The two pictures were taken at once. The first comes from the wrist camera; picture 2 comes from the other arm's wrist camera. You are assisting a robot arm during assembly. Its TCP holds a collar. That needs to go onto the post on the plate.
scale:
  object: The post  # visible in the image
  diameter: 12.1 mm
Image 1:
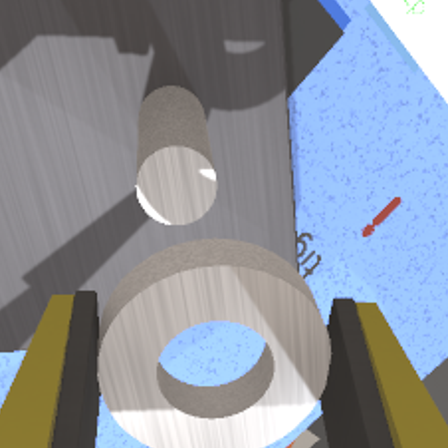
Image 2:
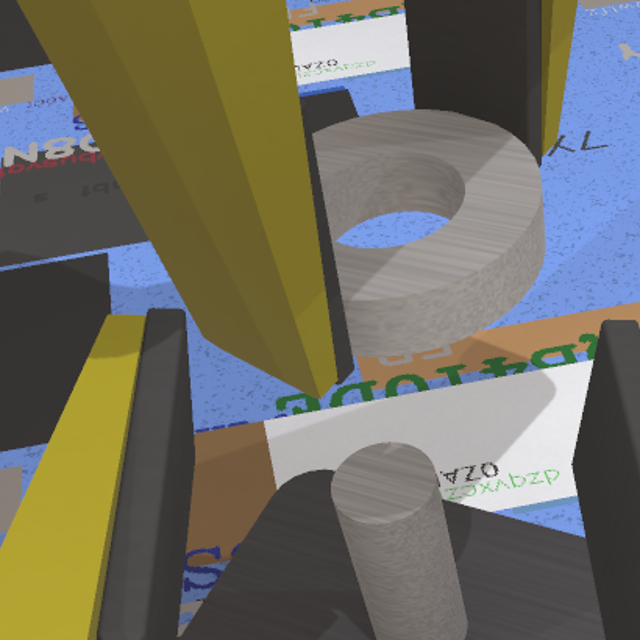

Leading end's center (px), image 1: (210, 340)
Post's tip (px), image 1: (176, 187)
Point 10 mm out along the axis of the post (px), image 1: (178, 215)
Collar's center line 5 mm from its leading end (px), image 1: (214, 364)
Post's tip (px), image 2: (383, 482)
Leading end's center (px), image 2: (397, 258)
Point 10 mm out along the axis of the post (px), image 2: (367, 421)
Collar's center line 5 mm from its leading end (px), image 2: (390, 213)
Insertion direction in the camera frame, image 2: [0.17, 0.59, 0.79]
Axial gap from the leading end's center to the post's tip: 32.1 mm
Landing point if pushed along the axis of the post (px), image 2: (444, 482)
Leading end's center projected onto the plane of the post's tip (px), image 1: (197, 226)
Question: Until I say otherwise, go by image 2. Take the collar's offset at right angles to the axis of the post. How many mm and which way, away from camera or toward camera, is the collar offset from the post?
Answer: 2.2 mm toward the camera.
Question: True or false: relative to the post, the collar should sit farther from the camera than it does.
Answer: True
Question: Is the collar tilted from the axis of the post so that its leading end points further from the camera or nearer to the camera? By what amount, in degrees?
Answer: Nearer, 1°
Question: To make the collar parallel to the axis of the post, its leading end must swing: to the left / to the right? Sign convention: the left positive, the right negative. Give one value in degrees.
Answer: -1
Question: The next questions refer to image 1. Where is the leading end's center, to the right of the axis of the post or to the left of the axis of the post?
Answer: Right
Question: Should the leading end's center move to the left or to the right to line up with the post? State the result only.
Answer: Left
